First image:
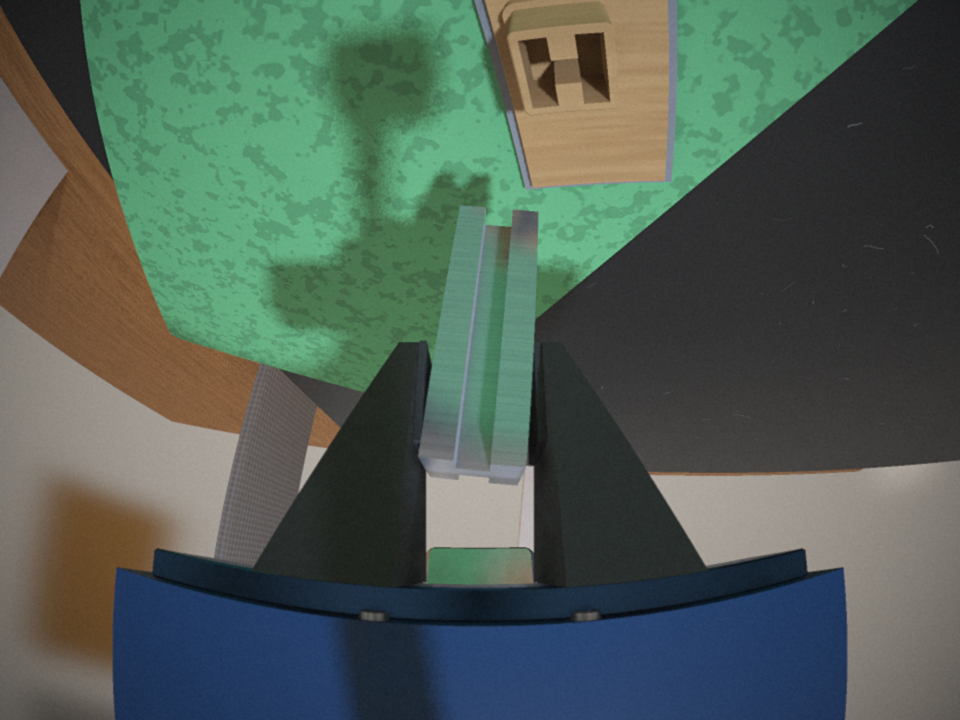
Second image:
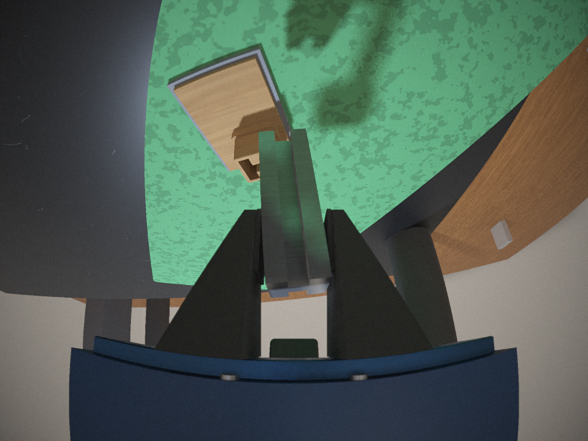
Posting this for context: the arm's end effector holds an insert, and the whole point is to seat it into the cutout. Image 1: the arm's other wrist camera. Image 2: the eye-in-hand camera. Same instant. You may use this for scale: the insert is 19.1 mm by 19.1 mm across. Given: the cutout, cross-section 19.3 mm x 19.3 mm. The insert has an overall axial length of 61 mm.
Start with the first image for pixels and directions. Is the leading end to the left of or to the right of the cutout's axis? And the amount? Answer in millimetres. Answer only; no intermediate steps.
15.2 mm left
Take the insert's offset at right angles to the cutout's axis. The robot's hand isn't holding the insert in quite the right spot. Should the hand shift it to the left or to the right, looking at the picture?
It should shift it to the right.
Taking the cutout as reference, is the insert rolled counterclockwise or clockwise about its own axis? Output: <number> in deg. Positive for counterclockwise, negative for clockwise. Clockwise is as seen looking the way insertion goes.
-14
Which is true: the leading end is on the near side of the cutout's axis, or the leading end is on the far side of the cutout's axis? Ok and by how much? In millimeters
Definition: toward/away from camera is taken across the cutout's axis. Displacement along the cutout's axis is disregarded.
36.7 mm to the far side
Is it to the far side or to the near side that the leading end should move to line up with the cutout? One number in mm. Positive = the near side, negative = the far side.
36.7
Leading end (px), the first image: (498, 234)
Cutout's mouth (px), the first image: (566, 71)
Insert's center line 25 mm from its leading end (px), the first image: (489, 315)
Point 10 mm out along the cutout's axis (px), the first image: (568, 91)
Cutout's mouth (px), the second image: (259, 167)
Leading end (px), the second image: (282, 146)
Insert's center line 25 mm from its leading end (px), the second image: (288, 194)
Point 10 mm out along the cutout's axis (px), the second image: (260, 180)
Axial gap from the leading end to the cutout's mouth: 21.2 mm
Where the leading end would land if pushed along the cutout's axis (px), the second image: (279, 115)
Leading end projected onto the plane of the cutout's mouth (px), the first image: (503, 181)
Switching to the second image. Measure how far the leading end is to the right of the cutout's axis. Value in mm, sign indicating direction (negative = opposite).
12.1
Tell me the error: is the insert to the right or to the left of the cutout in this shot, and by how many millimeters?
To the right, 12.1 millimeters
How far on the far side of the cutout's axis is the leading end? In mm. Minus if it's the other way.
-37.8
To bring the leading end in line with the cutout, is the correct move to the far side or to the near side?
Far side
